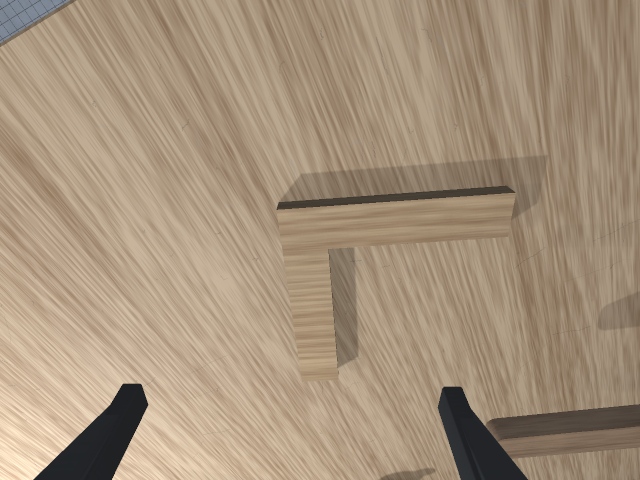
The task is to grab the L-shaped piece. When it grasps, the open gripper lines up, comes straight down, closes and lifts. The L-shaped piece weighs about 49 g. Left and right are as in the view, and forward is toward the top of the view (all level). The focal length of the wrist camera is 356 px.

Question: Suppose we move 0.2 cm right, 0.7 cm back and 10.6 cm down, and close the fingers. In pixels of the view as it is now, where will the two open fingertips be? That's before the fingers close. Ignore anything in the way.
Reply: (223, 262) and (392, 263)

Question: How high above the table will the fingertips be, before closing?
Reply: 0.4 cm

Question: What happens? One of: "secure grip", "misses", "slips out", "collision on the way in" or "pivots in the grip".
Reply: secure grip

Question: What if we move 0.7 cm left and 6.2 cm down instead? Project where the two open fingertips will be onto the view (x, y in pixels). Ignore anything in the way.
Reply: (183, 293) and (391, 295)

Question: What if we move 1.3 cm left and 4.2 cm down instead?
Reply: (157, 319) and (386, 321)

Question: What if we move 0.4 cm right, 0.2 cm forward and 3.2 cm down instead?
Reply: (185, 329) and (428, 332)

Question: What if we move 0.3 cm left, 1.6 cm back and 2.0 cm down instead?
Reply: (167, 380) and (413, 382)

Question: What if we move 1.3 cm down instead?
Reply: (159, 367) and (430, 369)

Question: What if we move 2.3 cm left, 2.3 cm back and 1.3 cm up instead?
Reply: (81, 467) and (376, 470)

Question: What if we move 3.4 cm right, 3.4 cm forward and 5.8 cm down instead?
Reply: (255, 240) and (487, 242)

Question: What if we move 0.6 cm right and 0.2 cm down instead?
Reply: (164, 389) and (454, 392)
